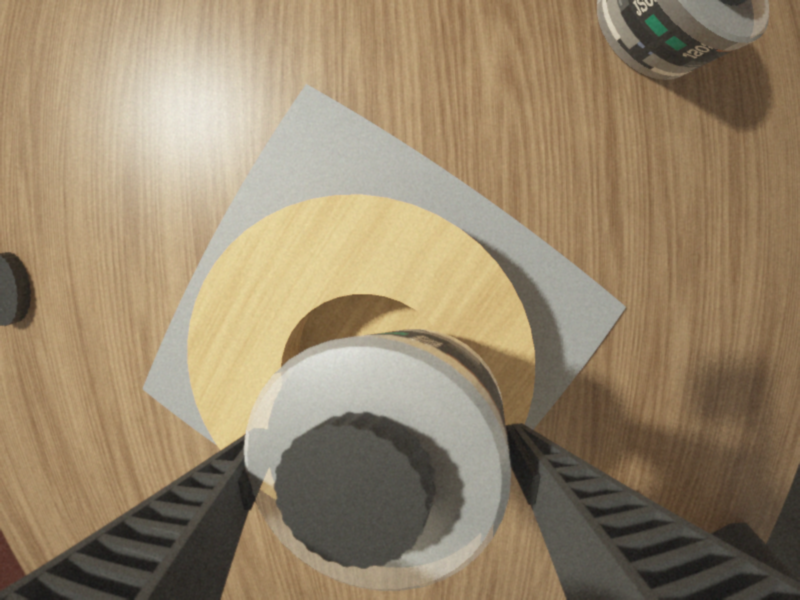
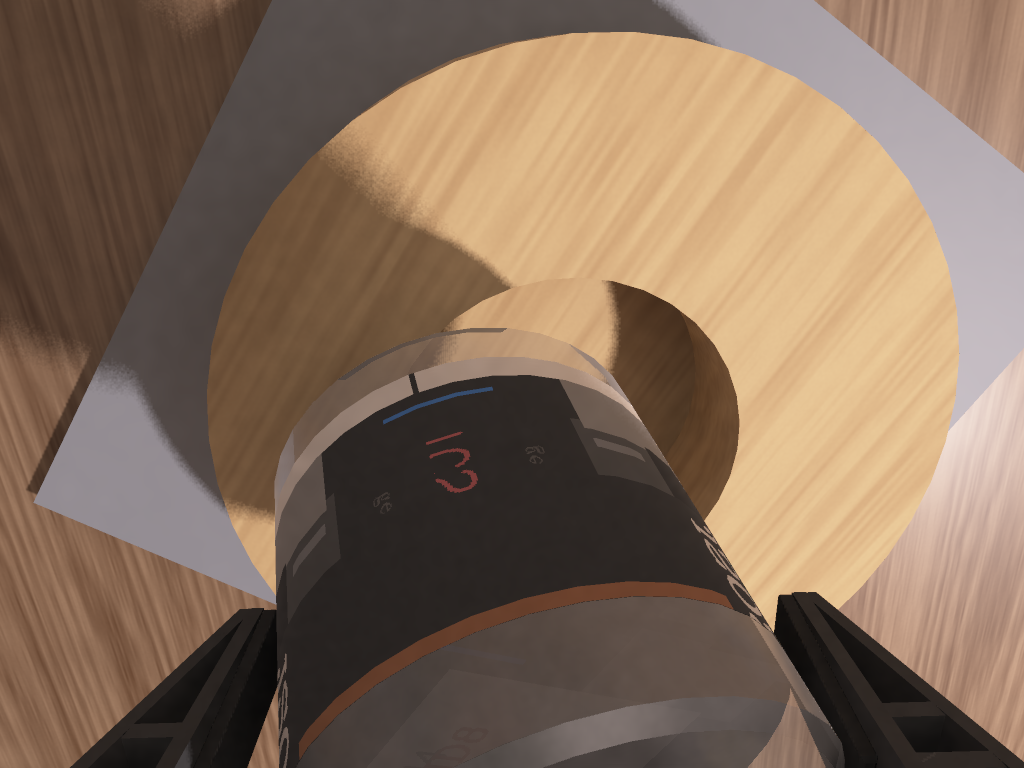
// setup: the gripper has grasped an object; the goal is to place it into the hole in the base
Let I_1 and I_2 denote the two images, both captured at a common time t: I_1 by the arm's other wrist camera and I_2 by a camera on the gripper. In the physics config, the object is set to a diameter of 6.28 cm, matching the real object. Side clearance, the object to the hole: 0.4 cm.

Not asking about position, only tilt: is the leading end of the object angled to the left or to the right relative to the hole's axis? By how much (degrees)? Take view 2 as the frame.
left, 8°
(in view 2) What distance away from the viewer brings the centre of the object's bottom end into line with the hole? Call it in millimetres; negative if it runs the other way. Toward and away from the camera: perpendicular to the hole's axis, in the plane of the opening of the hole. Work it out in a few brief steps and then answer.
View 2: leading end at [462, 476], hole at [566, 449]
View 1: leading end at [416, 414], hole at [365, 380]
Let g be the gap along the axis, d the offset away from view 2's camera, and s the offset to the right in view 2
s ≈ -19.9 mm
In view 2 it looks -0.7 mm out along the axis: 0.49 g + 0.86 d + 0.11 s = -0.7
In view 1 it looks 6.2 mm out along the axis: 0.39 g - 0.83 d + 0.4 s = 6.2
Solving: g = 18.1 mm, d = -8.6 mm
Answer: 8.6
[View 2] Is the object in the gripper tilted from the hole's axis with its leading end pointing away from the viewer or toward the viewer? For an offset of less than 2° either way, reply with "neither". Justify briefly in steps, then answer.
Leading end at [462, 476]
50 mm back along its center line: [543, 745]
If it were straight, that would be at [472, 694]
The difference has a component of 75.7 px away from the viewer
At about 6.22 px/mm, that's 75.7 / 6.22 = 12.2 mm
Its tail end leans asin(12.2 / 50) = 14° that way, so its leading end points toward the viewer
Answer: toward
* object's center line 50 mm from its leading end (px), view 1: [382, 456]
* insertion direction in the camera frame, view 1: [0.05, -0.19, 0.98]
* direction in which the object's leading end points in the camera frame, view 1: [0.22, 0.04, 0.98]
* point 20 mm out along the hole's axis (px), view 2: [582, 502]
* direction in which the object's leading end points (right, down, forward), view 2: [-0.25, -0.57, 0.78]
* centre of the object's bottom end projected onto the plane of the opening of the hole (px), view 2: [460, 429]
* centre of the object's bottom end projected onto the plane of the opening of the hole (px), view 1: [417, 394]
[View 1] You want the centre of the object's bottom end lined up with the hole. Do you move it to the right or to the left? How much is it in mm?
left, 21.6 mm
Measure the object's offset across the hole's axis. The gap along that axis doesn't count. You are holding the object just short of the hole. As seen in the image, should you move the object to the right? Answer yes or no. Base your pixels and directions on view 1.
No
